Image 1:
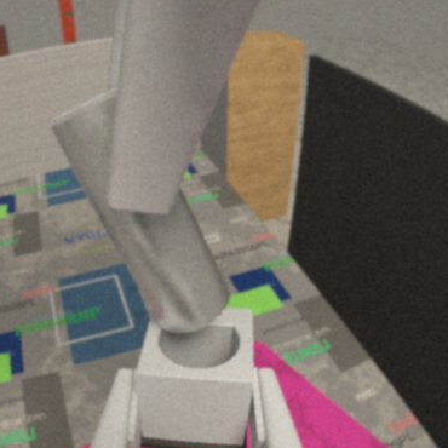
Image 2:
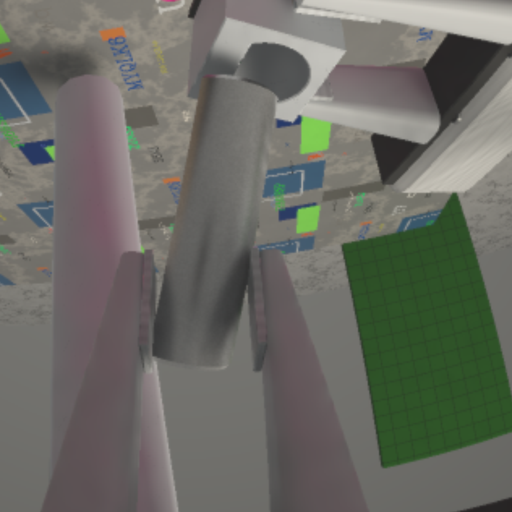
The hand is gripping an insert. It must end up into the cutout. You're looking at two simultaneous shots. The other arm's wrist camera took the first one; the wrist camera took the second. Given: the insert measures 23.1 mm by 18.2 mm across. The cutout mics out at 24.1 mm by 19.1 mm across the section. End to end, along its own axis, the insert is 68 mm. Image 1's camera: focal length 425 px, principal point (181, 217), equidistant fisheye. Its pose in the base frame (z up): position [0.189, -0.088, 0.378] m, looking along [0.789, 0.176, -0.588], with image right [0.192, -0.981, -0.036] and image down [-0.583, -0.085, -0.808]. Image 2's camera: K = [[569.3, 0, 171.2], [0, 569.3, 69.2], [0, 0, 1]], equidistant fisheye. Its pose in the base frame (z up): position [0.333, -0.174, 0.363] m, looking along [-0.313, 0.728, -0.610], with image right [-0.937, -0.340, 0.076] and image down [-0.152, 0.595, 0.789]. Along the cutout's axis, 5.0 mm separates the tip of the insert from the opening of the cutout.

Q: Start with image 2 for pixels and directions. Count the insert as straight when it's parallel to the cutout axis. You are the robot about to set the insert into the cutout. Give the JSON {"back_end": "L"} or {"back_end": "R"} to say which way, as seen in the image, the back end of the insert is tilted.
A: {"back_end": "L"}

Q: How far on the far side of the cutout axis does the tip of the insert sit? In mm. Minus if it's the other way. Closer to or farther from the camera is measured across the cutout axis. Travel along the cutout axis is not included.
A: -1.2

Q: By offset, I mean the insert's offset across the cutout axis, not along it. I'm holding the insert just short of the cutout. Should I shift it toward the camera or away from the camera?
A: I should shift it away from the camera.

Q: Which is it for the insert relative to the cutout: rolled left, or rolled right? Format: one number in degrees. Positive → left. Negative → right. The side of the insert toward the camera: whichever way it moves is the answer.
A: 22

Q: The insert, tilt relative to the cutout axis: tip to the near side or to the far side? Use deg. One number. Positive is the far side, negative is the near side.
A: -23

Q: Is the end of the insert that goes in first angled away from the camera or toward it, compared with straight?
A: toward
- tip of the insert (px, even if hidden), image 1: (195, 309)
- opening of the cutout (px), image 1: (199, 338)
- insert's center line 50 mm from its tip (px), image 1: (119, 162)
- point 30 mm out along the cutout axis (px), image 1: (201, 251)
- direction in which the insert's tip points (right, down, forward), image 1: [0.41, 0.84, 0.36]
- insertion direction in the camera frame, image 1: [0.00, 0.90, 0.44]
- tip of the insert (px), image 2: (232, 88)
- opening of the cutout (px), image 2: (263, 76)
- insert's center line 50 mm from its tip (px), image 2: (196, 288)
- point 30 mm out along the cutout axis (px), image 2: (264, 177)
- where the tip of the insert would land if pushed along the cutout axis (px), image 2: (233, 73)
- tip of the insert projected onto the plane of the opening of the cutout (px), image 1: (195, 321)
